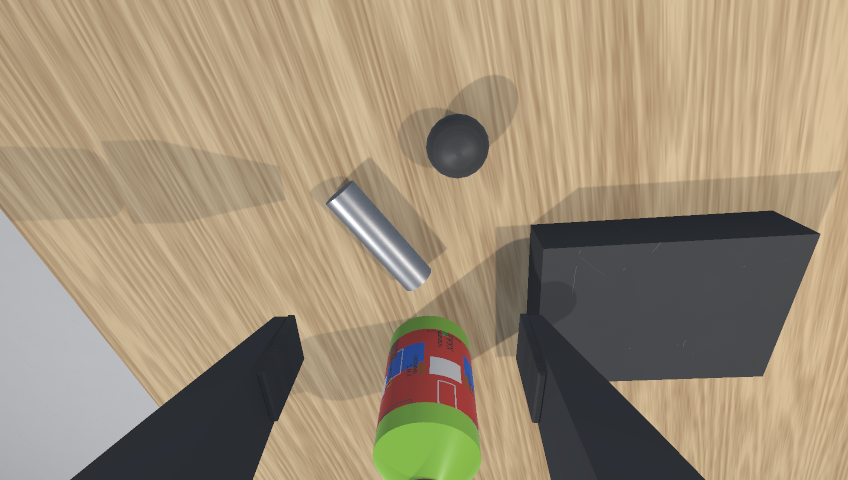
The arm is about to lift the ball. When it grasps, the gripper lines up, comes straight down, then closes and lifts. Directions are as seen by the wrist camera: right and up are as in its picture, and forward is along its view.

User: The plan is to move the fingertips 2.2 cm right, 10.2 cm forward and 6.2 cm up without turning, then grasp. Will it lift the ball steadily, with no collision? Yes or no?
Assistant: No

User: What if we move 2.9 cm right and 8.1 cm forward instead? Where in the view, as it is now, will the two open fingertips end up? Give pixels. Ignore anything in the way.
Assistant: (408, 297) and (537, 296)

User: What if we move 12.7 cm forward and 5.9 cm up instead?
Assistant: (364, 190) and (468, 188)
